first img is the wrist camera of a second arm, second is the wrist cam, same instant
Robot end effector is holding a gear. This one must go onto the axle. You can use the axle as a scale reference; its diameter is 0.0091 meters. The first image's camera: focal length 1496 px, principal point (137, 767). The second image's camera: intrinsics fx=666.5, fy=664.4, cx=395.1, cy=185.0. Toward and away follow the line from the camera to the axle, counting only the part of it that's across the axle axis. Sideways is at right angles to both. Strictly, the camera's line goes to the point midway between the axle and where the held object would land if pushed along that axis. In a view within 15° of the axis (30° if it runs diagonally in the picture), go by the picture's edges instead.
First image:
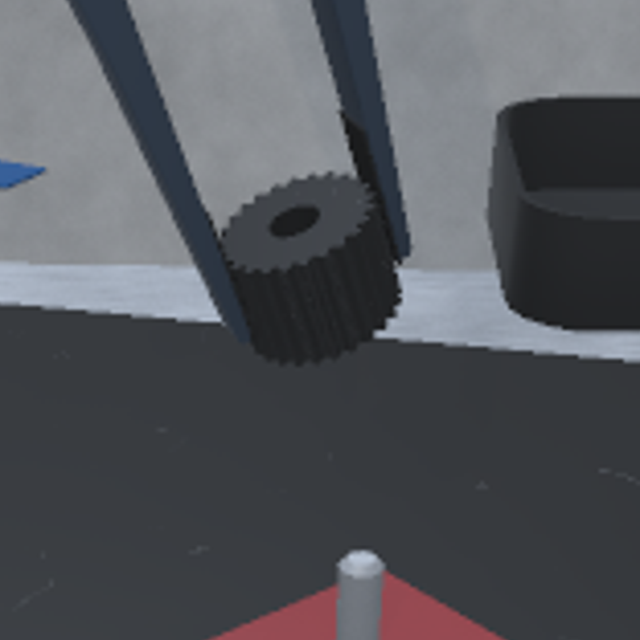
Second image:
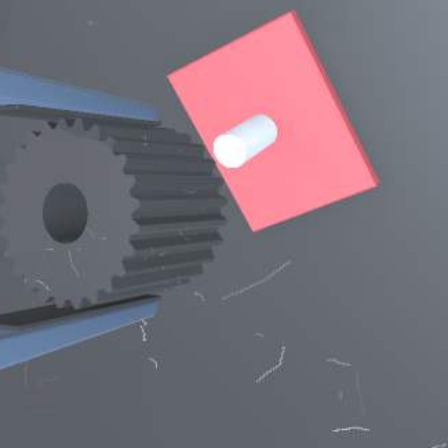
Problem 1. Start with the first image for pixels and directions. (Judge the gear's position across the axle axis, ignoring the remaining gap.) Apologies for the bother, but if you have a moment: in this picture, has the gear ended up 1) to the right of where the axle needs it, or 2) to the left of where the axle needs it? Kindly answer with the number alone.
2
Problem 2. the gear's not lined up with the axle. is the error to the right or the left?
to the left
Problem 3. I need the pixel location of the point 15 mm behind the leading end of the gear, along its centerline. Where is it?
(303, 249)
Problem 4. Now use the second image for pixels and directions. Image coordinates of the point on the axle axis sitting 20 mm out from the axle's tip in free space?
(182, 181)
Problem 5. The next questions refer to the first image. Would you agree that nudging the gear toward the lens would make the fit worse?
No
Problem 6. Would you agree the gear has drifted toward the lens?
No
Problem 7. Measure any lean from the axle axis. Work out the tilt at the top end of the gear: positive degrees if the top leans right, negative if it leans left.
-17°
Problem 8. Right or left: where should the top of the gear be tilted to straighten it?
right
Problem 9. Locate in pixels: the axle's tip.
(362, 558)
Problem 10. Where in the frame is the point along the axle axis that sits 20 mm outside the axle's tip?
(367, 469)
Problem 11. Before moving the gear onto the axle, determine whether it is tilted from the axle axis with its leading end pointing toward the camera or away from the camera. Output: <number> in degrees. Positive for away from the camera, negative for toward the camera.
14
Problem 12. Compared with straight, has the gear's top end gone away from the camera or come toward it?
Toward
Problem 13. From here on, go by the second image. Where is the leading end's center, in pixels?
(160, 208)
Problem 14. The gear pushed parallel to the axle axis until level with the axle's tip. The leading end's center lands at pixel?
(270, 134)
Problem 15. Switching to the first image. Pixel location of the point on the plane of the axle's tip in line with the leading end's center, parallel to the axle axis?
(316, 531)
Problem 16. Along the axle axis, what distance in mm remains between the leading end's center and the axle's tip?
47 mm
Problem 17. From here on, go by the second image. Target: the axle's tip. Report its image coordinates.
(226, 153)
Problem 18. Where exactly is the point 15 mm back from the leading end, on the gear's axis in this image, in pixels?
(95, 211)
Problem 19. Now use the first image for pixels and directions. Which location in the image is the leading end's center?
(324, 315)
